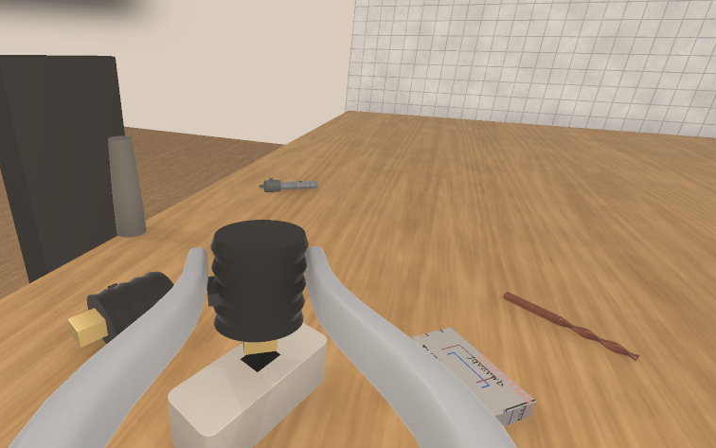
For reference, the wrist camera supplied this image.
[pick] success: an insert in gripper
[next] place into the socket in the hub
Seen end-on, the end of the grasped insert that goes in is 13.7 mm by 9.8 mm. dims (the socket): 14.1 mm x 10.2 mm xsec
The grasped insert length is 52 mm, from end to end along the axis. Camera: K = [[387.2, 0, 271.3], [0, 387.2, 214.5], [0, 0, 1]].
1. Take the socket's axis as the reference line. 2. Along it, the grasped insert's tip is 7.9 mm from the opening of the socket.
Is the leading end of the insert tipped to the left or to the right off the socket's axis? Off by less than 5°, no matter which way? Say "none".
none
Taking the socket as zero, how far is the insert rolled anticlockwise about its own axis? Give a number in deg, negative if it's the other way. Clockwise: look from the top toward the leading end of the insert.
-35.2
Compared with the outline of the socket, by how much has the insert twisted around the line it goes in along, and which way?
Clockwise, 35.2°.
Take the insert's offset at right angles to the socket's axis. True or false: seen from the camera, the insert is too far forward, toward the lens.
True
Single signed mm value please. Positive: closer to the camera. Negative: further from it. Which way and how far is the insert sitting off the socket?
1.7
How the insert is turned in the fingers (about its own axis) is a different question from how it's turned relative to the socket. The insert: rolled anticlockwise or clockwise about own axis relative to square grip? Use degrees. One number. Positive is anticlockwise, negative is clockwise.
8.3
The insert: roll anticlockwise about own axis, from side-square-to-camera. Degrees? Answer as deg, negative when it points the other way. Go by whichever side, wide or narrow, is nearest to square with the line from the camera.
10.3
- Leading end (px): [258, 345]
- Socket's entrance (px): [260, 356]
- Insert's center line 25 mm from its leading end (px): [259, 295]
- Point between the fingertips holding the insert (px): [256, 263]
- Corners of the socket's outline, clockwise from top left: [240, 359], [263, 343], [280, 354], [257, 371]
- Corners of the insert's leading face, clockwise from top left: [242, 339], [271, 336], [276, 350], [245, 354]
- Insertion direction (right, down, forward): [-0.02, 0.92, 0.38]
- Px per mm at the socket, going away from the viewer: 1.7
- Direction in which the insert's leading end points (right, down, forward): [-0.02, 0.92, 0.38]
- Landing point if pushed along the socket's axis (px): [258, 359]
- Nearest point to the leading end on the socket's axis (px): [260, 342]
